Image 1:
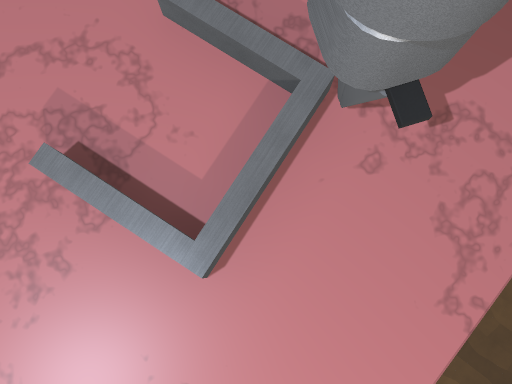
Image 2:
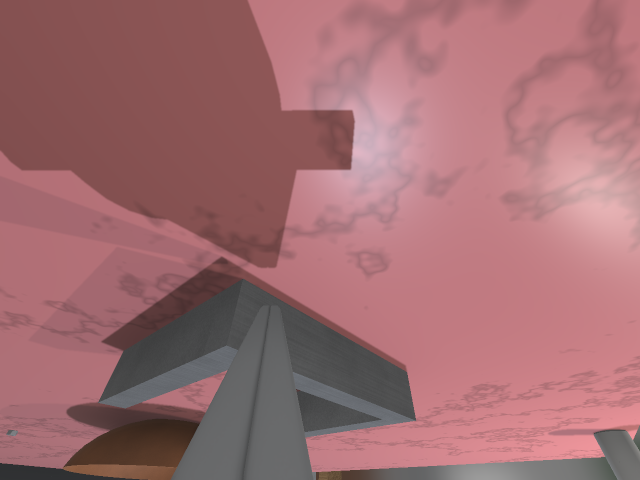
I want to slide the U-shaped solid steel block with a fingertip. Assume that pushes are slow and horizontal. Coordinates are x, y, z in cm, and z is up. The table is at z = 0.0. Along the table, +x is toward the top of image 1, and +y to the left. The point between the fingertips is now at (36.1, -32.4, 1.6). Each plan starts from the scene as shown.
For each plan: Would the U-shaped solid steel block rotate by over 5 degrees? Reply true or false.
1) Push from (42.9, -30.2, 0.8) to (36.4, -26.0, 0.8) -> false
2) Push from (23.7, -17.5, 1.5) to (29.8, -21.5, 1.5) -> false
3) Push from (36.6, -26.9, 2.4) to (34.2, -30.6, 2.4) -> true
